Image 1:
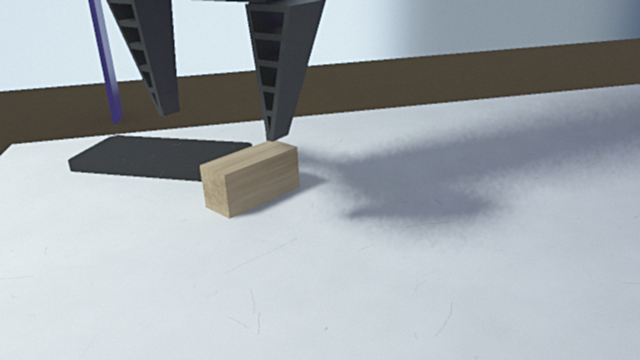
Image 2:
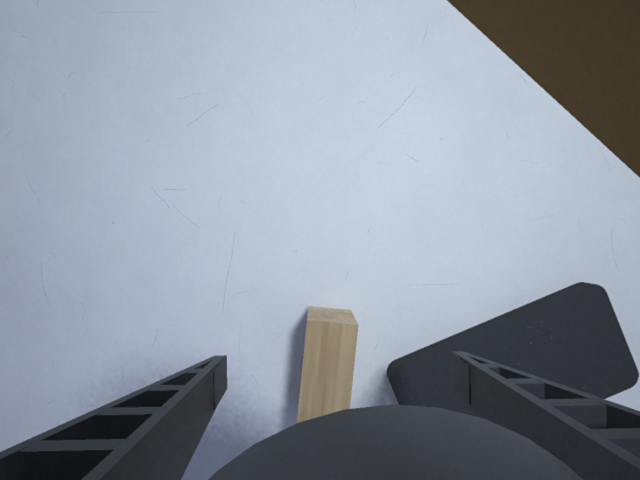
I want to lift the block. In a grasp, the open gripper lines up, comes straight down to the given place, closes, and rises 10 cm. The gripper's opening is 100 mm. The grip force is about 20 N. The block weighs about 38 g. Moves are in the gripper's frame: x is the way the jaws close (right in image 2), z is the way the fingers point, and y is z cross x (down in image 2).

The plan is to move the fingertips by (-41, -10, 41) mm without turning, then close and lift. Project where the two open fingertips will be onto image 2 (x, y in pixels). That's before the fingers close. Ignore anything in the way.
(176, 323) and (349, 320)

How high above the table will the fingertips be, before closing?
21 mm

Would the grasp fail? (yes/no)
yes

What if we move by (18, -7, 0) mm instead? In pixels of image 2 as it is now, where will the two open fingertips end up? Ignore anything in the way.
(267, 355) and (489, 351)

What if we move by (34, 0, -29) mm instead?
(300, 407) and (582, 402)
